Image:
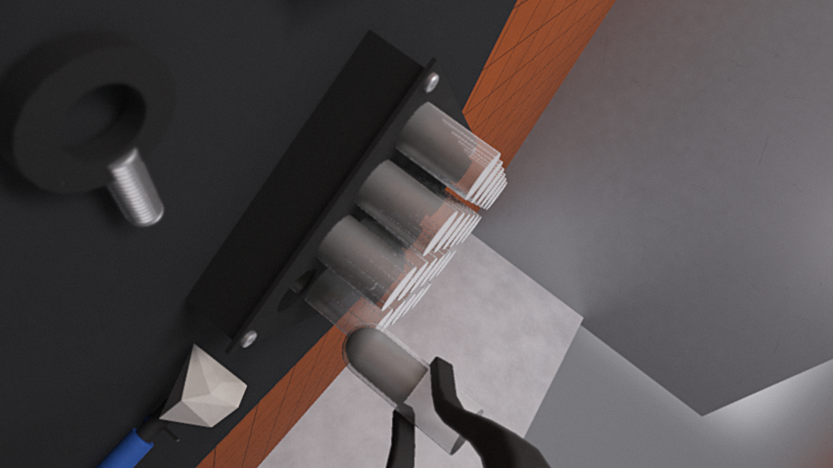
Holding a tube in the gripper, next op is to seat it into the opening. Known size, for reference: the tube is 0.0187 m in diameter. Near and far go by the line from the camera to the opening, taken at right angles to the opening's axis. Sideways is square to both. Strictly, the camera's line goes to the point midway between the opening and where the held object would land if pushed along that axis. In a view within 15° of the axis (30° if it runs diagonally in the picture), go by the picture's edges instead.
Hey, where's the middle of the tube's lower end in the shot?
x=348, y=333

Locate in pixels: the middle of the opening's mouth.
x=297, y=290

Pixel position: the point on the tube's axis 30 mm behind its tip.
x=415, y=389

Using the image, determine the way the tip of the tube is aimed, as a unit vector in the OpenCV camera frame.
[-0.78, -0.60, 0.16]

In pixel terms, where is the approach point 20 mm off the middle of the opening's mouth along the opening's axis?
x=340, y=326

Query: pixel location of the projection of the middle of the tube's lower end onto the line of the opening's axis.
x=347, y=332

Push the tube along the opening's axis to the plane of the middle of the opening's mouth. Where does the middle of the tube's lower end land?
x=299, y=292

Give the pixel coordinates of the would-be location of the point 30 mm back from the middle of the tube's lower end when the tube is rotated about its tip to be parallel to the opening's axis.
x=415, y=389

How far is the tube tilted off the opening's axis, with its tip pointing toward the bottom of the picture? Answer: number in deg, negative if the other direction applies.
0.0

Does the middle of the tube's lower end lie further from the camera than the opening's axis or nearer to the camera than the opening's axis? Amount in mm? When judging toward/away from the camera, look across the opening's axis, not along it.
Further, 4 mm

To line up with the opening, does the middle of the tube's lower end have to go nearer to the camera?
Yes

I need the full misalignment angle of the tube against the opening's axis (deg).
0.0°
